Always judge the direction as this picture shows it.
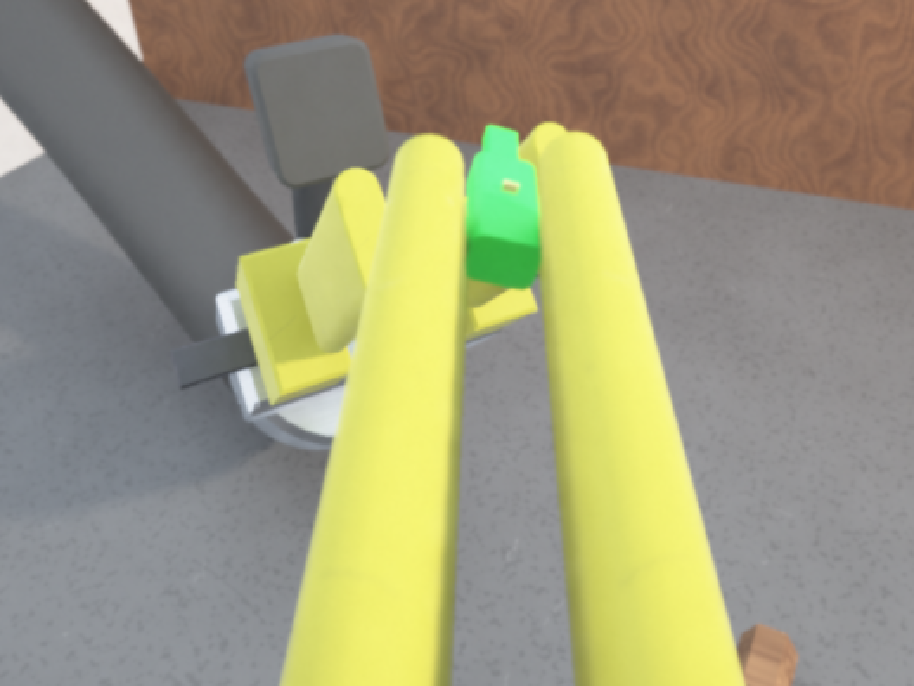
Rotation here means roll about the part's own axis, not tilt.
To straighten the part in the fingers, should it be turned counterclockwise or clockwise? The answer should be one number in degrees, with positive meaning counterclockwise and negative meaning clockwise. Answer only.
+17.3
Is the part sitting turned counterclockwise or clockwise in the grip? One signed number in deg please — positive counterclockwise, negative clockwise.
-17.3
